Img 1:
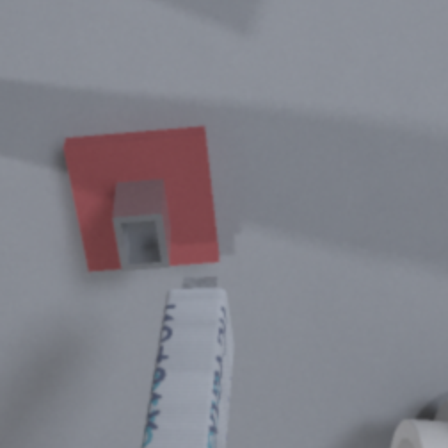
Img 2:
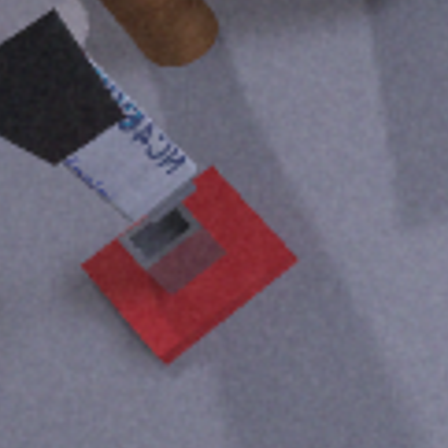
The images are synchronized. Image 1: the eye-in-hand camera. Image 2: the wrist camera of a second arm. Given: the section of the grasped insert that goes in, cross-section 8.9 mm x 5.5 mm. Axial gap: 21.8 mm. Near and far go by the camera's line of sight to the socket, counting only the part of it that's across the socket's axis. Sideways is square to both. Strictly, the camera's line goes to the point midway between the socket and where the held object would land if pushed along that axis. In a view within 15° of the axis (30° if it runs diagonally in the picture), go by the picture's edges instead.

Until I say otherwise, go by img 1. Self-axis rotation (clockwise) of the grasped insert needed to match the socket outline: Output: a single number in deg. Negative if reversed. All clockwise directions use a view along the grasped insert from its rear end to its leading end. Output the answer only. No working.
1
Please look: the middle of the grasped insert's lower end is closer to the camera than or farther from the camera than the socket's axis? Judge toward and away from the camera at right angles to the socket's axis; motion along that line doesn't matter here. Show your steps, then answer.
Img 1: leading end at (203, 296), socket at (141, 242)
Img 2: leading end at (168, 197), socket at (160, 232)
Let g be the gap along the axis, d the offset away from img 1's camera, and s the offset to the right in img 1
s ≈ 11.0 mm
In img 1 it looks 7.8 mm out along the axis: 0.63 g + 0.78 d - 0.04 s = 7.8
In img 2 it looks 4.9 mm across the axis (right is positive): -0.98 d - 0.18 s = 4.9
Solving: g = 21.8 mm, d = -7.0 mm
Final answer: closer
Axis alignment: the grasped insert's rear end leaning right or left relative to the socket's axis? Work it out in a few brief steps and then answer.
Leading end at (203, 296)
20 mm back along its center line: (191, 396)
If it were straight, that would be at (205, 391)
The difference has a component of 13.1 px left
At about 6.98 px/mm, that's 13.1 / 6.98 = 1.9 mm
Its rear end leans asin(1.9 / 20) = 5° that way, so its leading end points right
Final answer: left
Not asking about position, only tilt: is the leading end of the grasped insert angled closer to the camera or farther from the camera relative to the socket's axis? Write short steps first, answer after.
If it were straight, the grasped insert would be seen about 42° from end-on
It's seen about 45° from end-on
Its rear end leans 45 - 42 = 3° farther from the camera, so its leading end points closer to the camera
Final answer: closer
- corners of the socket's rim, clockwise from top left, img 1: (121, 223), (155, 220), (161, 262), (128, 264)
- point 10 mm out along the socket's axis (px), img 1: (139, 279)
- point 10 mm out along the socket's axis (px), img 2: (134, 207)
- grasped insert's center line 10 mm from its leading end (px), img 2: (134, 165)
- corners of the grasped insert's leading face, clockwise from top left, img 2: (139, 205), (180, 171), (196, 189), (155, 223)
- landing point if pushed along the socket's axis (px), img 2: (222, 254)
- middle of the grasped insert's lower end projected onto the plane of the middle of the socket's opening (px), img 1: (202, 214)
